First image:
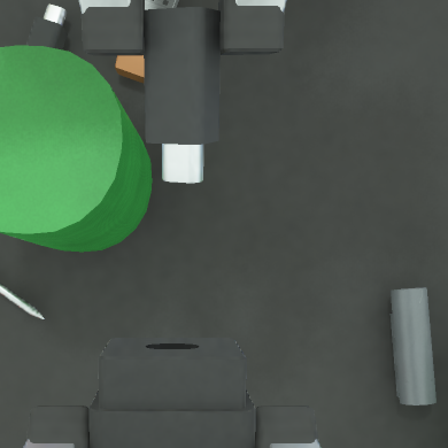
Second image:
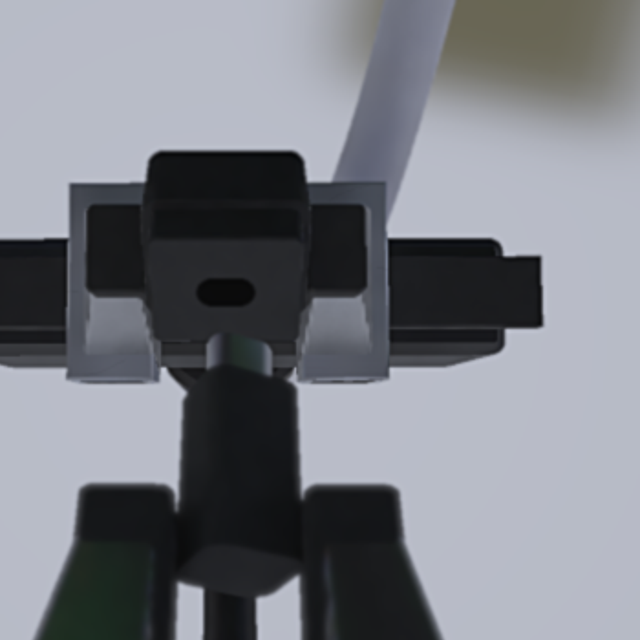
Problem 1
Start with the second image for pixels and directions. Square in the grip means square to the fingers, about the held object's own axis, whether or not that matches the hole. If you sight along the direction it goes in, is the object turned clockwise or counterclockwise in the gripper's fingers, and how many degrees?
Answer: Clockwise, 26 degrees

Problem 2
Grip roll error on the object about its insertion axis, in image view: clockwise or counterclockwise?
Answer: clockwise

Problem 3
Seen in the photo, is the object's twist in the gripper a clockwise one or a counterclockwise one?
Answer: It's a clockwise twist.

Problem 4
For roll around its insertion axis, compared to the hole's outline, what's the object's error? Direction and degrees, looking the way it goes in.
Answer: Clockwise 26°

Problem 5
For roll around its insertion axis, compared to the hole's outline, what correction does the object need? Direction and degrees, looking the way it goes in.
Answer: Counterclockwise 26°

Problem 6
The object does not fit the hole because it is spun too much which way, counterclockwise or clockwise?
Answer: clockwise

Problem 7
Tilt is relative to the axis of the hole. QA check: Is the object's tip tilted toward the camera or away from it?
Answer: The tip is tilted 14° toward the camera.

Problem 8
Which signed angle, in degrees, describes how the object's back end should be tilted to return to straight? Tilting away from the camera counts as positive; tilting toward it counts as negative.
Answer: -14°

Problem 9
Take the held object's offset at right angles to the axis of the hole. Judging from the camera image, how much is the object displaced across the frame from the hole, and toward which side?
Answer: 1.8 mm toward the right

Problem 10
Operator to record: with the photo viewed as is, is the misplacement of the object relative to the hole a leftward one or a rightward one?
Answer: Rightward

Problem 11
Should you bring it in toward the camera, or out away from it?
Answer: Out away from it

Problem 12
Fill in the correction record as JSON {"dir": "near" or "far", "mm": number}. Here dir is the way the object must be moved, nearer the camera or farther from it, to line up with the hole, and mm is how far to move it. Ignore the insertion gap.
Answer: {"dir": "far", "mm": 12.8}

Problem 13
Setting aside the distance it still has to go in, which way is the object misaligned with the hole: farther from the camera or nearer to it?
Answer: Nearer
